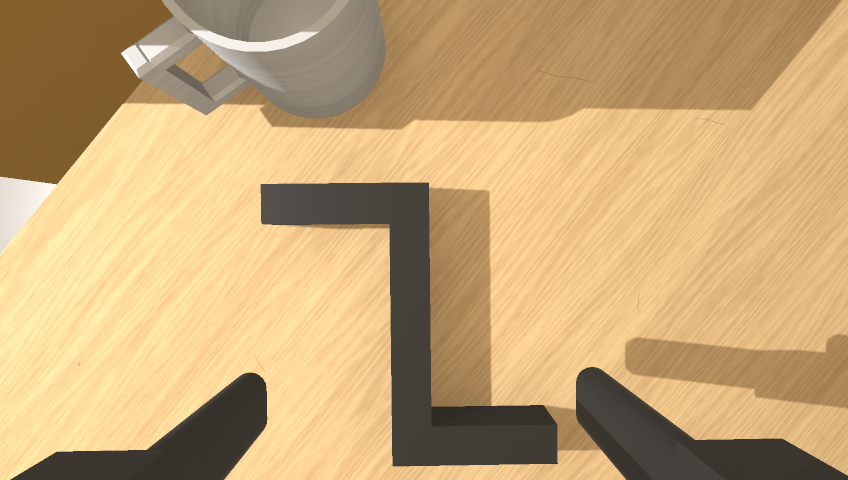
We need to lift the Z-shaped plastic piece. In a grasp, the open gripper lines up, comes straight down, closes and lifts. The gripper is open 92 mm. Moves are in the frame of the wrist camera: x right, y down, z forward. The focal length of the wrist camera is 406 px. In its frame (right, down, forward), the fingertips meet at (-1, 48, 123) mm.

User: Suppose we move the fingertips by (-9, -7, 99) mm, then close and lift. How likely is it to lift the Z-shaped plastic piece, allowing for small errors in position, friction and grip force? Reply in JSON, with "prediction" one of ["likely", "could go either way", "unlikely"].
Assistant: {"prediction": "could go either way"}
